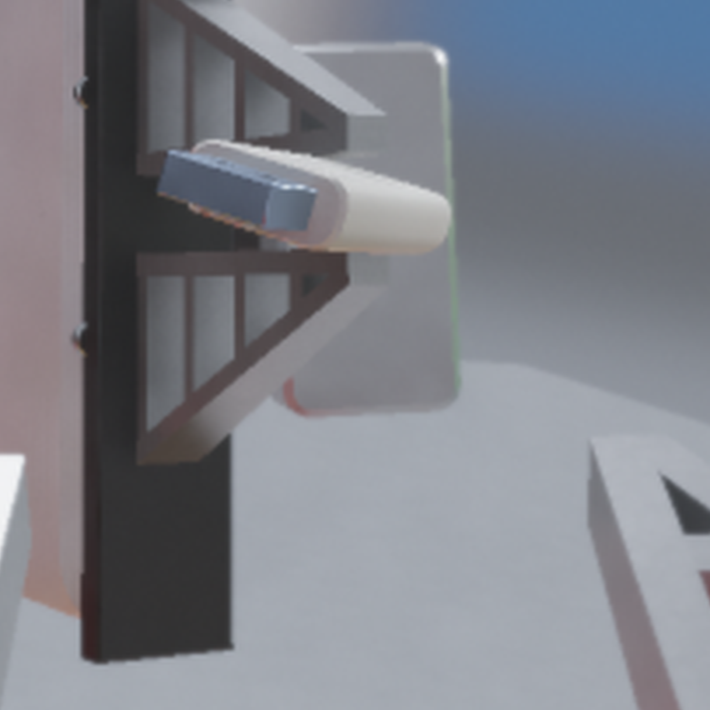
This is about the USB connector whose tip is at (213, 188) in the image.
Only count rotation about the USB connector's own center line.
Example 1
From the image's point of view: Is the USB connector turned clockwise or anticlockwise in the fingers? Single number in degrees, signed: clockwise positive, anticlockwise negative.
+18

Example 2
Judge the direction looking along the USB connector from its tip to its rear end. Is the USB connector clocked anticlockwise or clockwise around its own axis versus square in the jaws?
clockwise
